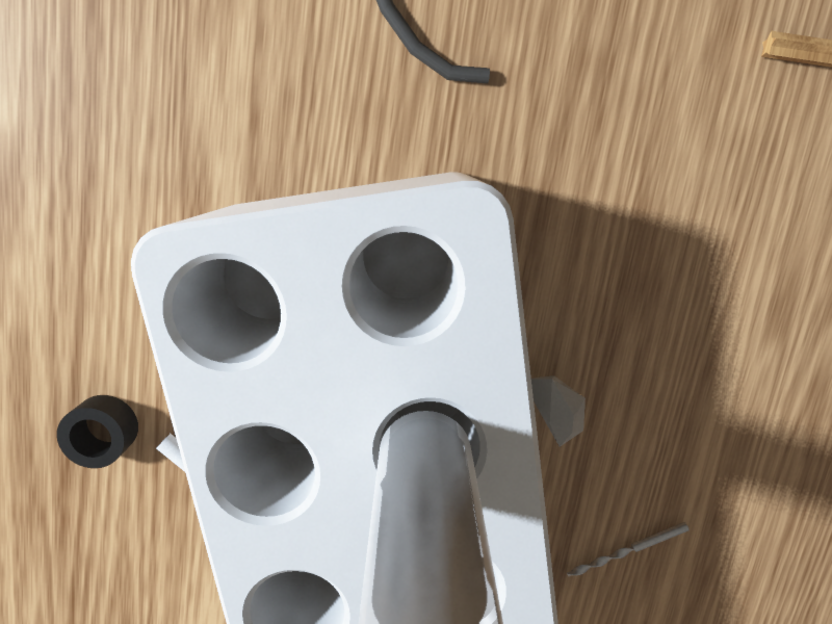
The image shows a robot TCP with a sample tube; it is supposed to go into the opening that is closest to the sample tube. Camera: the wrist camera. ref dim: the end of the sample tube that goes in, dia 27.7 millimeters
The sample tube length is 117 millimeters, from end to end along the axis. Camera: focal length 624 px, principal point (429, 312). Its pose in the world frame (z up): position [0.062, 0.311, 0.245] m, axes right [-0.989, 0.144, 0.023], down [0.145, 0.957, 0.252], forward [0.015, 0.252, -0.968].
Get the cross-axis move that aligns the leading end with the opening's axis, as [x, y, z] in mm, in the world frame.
[-1.4, 0.1, 0.0]

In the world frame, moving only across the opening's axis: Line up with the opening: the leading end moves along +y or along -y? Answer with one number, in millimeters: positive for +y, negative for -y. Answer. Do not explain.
0.1

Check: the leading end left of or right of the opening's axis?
Left

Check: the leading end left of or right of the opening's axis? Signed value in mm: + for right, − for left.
-1.4

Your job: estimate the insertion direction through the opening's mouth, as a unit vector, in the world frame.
[0.00, 0.00, -1.00]
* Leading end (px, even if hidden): (425, 451)
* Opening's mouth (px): (429, 451)
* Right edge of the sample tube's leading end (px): (466, 450)
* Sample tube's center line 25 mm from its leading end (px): (426, 495)
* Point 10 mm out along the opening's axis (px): (430, 467)
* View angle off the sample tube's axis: 27°

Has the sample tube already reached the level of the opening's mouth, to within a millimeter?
Yes
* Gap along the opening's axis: 0.2 mm
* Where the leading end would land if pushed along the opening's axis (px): (425, 451)
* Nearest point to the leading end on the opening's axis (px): (429, 451)
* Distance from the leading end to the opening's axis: 1.4 mm
